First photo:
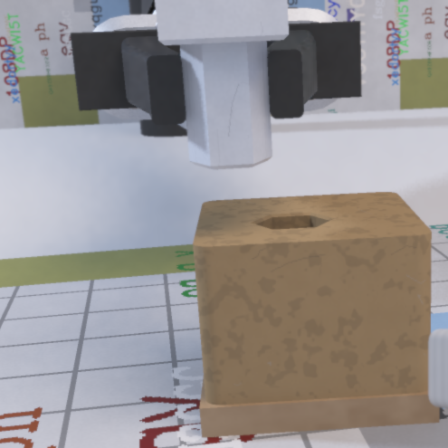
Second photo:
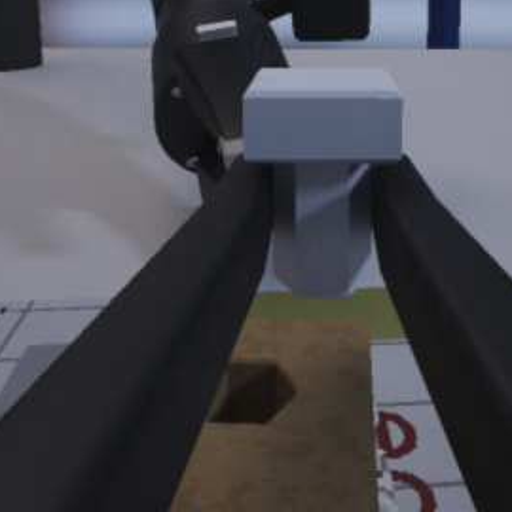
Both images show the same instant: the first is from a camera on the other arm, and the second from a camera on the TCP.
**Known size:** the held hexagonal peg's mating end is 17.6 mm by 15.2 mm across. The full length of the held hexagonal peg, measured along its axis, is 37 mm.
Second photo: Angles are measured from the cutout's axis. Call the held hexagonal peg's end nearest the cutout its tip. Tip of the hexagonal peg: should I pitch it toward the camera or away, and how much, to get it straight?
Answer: Away, 2°
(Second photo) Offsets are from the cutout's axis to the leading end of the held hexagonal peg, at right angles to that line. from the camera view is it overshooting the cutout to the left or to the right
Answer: to the right
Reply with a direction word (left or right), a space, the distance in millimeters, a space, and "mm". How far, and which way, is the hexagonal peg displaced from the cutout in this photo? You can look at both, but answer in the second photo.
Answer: right 13.7 mm
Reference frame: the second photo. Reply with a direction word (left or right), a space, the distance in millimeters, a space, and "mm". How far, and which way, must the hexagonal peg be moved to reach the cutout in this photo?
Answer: left 13.7 mm
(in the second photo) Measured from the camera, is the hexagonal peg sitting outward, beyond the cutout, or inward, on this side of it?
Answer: Outward
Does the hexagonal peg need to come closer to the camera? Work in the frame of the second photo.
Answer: Yes.
